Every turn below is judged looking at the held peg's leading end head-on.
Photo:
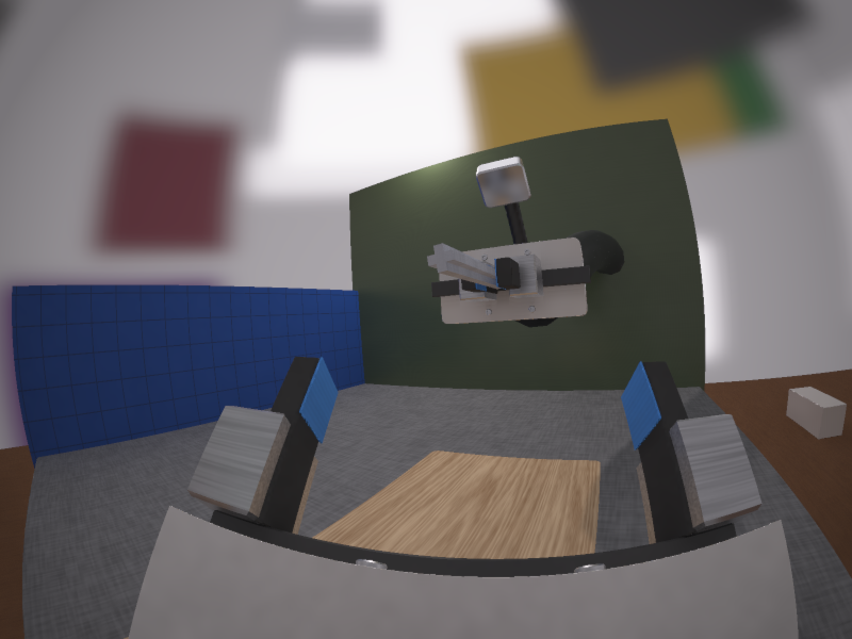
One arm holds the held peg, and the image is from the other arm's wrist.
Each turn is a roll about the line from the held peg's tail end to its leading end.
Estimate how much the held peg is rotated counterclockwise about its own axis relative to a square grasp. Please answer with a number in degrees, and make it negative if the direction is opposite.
6
